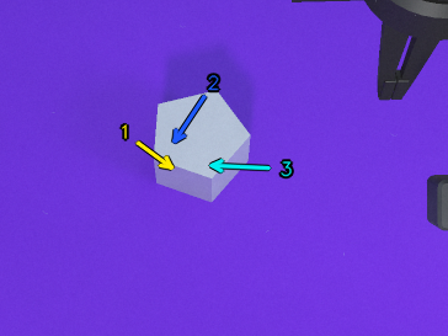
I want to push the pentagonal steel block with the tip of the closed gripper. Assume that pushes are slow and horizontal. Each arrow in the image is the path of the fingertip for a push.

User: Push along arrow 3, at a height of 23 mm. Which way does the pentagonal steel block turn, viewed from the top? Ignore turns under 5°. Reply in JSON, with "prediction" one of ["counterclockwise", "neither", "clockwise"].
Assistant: {"prediction": "clockwise"}
